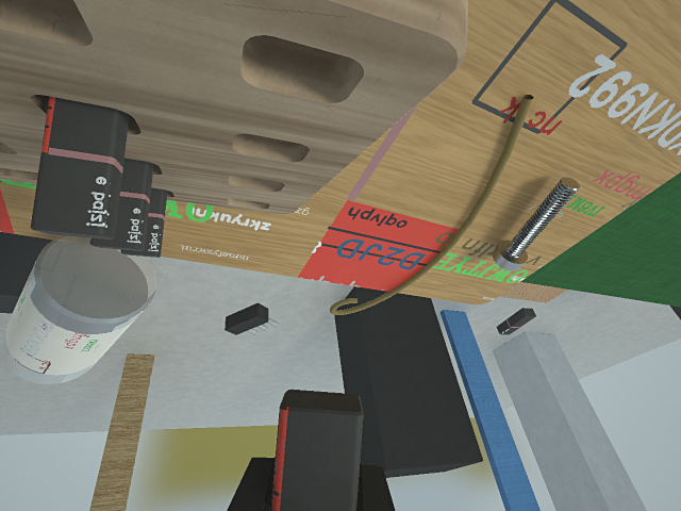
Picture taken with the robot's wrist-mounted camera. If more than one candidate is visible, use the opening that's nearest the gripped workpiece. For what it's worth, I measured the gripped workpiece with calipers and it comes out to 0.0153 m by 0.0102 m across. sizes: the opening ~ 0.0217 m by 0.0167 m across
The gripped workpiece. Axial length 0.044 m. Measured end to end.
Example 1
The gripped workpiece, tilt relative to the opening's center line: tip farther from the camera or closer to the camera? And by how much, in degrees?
closer, 3°

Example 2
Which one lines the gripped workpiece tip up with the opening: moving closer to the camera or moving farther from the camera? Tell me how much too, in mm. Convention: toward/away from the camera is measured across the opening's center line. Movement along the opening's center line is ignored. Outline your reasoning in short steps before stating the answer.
Tip at [322, 399], opening at [301, 74]
Gap along the axis ≈ 60.9 mm
Pushed straight in, it lands at [342, 96]
Its miss has a component of 18.0 px farther from the camera
Scale that way ≈ 2.81 px/mm
Offset = 18.0 / 2.81 = 6.4 mm
Answer: closer, 6.4 mm

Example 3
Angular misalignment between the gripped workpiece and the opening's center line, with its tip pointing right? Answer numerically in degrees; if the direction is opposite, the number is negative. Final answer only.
1

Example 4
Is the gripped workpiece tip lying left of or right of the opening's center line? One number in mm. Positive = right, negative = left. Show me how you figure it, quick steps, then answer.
Tip at [322, 399], opening at [301, 74]
Gap along the axis ≈ 60.9 mm
Pushed straight in, it lands at [342, 96]
Its miss has a component of 42.4 px right
Scale that way ≈ 5.08 px/mm
Offset = 42.4 / 5.08 = 8.3 mm
Answer: 8.3

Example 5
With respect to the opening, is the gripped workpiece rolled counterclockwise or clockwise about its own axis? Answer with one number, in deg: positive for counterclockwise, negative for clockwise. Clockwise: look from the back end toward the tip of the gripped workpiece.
18

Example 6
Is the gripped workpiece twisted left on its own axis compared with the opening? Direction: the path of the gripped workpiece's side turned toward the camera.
yes
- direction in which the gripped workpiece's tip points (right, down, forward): [0.08, -1.00, 0.05]
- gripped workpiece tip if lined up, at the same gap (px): [275, 409]
